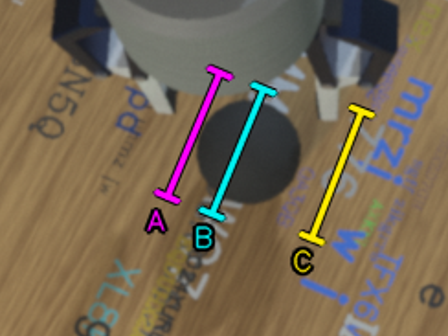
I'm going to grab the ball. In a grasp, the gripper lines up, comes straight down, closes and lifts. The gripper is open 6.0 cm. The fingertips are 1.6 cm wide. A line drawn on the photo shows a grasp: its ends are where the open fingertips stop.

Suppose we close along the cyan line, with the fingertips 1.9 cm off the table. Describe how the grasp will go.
It's held firmly, and lifts cleanly.
